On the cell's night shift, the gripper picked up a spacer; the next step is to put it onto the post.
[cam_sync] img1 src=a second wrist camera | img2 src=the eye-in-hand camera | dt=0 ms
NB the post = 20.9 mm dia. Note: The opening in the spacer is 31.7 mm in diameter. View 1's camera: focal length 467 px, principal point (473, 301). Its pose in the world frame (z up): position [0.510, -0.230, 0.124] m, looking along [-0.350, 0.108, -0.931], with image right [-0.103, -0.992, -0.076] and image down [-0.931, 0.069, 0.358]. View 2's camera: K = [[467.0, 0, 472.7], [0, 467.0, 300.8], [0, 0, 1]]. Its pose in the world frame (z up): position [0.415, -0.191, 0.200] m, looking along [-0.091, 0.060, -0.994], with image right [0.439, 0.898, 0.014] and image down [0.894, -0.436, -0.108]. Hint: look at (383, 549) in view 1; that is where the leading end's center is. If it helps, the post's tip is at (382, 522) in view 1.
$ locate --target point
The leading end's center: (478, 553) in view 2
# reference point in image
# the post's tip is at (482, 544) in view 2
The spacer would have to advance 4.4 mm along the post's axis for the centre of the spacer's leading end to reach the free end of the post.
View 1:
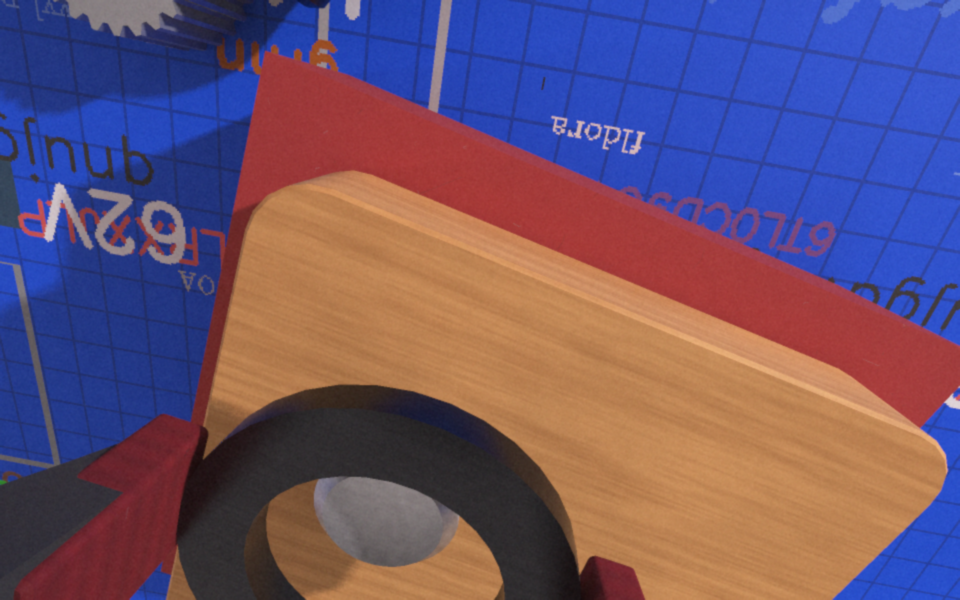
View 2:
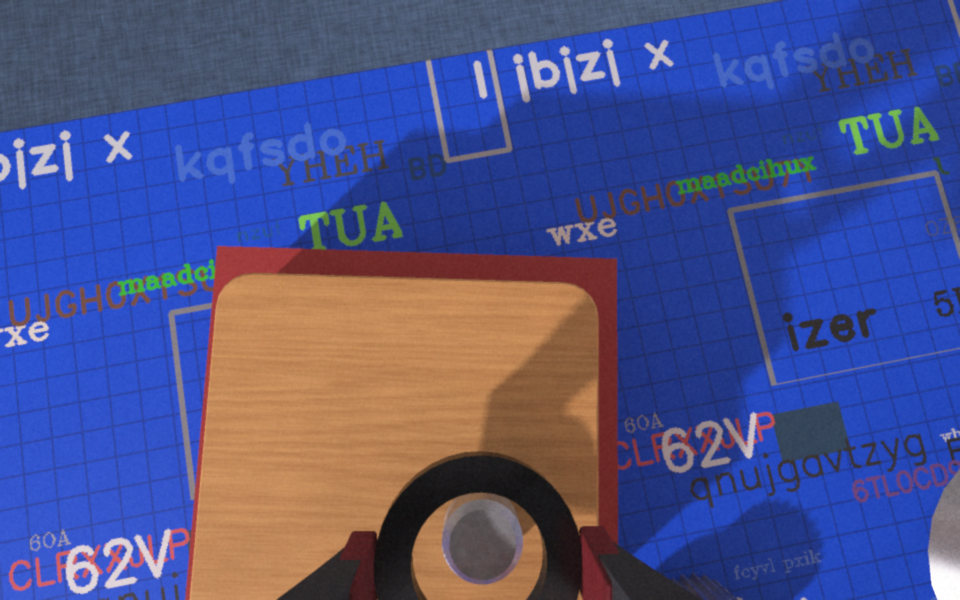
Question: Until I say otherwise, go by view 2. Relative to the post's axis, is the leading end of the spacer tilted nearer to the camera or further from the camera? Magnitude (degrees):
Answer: nearer, 1 deg
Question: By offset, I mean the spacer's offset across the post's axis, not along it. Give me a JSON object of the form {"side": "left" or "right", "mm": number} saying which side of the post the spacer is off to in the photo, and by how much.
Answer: {"side": "left", "mm": 1.3}
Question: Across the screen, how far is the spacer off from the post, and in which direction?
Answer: 1.3 mm to the left
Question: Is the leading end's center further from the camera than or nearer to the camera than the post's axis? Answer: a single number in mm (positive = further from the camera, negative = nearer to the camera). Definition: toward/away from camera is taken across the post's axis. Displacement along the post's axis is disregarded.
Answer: 0.3
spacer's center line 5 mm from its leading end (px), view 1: (371, 584)
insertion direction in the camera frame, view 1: [0.08, -0.36, 0.93]
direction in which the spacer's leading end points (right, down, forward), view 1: [0.11, -0.34, 0.93]
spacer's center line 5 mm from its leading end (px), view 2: (479, 563)
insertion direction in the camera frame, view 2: [-0.01, 0.11, 0.99]
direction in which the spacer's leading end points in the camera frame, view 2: [-0.06, 0.10, 0.99]
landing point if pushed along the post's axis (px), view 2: (477, 546)
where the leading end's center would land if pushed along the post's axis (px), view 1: (391, 522)
